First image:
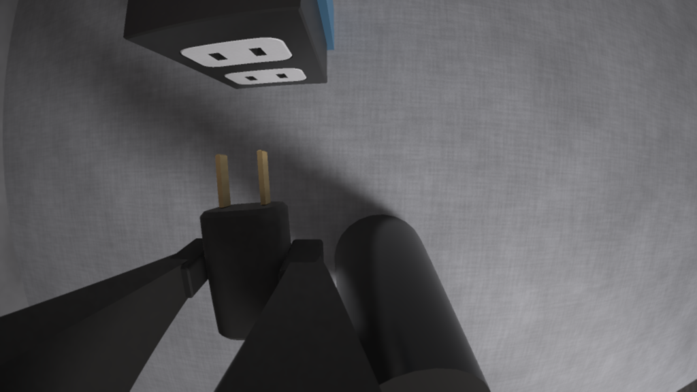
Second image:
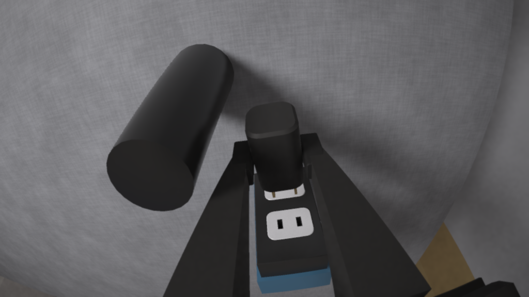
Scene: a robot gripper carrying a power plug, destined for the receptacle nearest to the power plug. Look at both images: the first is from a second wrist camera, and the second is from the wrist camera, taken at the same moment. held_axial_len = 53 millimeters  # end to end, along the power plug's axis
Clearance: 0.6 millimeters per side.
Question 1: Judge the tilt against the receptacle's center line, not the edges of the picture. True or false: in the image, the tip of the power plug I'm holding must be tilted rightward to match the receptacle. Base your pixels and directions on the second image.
False
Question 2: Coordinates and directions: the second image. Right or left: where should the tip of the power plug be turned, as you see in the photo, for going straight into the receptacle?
left
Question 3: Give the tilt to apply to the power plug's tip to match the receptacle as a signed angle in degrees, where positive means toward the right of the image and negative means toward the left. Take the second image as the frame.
-3°
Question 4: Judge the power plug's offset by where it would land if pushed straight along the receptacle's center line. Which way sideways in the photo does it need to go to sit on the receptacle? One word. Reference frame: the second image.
right
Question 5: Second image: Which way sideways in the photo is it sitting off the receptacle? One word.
left
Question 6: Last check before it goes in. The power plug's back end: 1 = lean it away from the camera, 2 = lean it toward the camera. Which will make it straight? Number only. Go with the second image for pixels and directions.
1
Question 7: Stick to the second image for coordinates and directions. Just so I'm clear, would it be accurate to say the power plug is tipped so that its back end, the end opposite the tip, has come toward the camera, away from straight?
Yes
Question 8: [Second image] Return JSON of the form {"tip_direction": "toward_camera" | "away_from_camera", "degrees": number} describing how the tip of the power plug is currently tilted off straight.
{"tip_direction": "away_from_camera", "degrees": 5}
